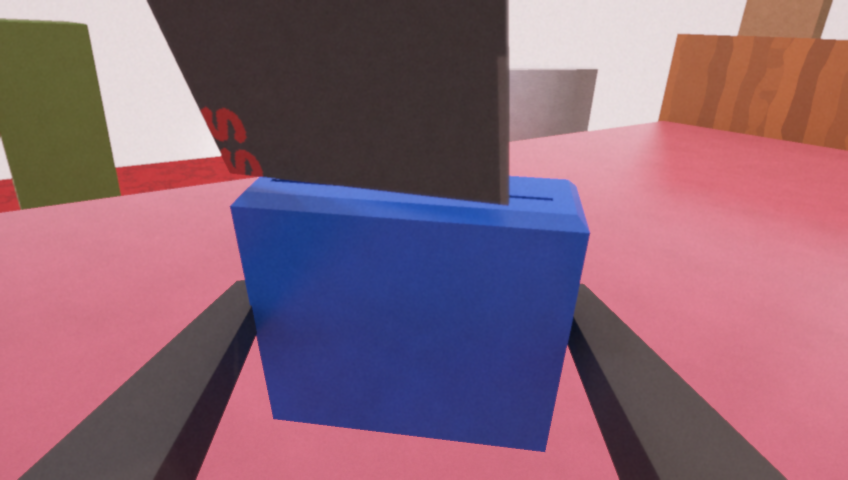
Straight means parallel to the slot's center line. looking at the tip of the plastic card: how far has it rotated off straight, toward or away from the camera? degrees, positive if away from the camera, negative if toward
+13.7°
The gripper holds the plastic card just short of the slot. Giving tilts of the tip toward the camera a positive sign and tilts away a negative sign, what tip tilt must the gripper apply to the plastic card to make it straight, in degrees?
+13.7°
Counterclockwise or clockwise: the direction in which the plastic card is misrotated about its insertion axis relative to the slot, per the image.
clockwise
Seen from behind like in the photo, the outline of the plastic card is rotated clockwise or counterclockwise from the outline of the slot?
clockwise
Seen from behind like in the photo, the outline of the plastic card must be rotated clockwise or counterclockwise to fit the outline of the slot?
counterclockwise
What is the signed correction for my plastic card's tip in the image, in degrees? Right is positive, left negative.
-8.7°
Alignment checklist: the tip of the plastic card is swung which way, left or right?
right
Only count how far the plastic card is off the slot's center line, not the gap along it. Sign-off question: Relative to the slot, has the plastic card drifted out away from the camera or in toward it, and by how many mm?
In toward the camera, 5.1 mm
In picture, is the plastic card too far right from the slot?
No
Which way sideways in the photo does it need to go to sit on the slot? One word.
right
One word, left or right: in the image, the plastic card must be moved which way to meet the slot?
right
